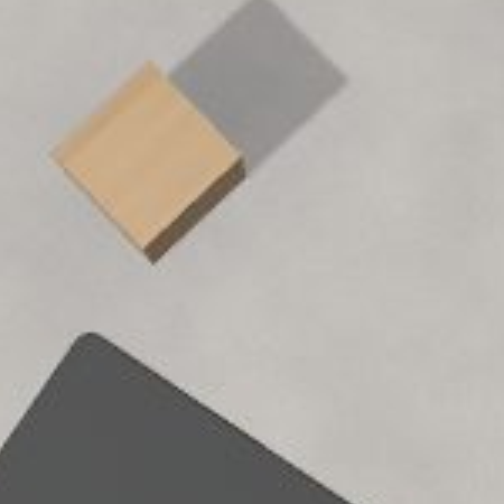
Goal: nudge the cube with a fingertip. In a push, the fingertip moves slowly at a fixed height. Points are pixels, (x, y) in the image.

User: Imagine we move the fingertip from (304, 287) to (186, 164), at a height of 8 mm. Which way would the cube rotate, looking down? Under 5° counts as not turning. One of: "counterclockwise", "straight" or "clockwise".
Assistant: counterclockwise
